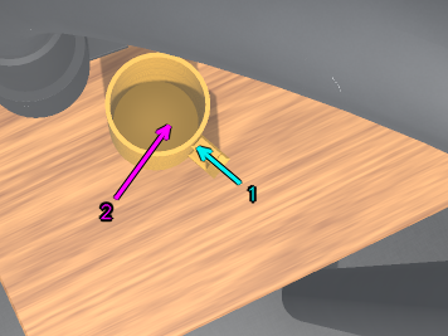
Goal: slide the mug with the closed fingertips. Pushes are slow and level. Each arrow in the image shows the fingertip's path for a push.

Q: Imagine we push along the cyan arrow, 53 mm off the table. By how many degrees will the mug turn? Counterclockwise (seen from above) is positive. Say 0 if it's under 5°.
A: 0
